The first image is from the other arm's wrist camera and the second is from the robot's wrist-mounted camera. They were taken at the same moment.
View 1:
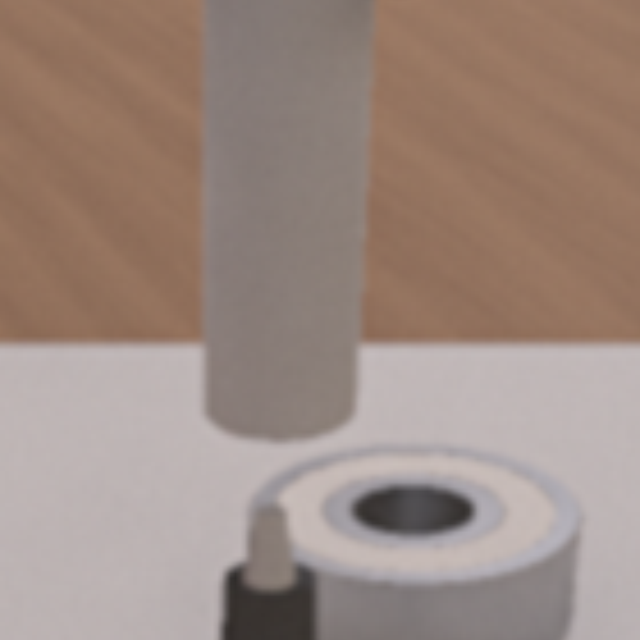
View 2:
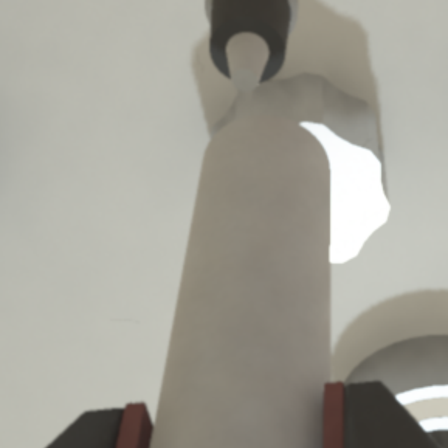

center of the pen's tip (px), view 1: (270, 510)
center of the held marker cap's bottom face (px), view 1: (279, 411)
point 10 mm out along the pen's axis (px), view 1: (272, 382)
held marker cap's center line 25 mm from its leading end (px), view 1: (287, 71)
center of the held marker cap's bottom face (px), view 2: (267, 168)
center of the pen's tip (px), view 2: (244, 80)
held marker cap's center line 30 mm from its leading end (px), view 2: (245, 409)
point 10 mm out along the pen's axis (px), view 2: (239, 140)
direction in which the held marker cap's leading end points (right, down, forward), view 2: [-0.10, -0.63, 0.77]
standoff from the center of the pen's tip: 0.0051 m
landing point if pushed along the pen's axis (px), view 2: (269, 137)
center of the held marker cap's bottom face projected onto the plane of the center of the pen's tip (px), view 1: (278, 475)

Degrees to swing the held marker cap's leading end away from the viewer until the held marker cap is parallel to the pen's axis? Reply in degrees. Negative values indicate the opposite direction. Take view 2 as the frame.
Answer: -1

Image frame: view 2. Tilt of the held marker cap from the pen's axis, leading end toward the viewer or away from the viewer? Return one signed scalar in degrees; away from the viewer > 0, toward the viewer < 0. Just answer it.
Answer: 1

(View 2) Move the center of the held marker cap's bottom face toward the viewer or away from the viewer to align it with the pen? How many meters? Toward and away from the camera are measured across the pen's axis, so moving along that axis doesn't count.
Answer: toward, 0.0059 m

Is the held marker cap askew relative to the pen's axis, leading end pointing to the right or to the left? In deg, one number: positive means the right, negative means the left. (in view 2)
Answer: 1
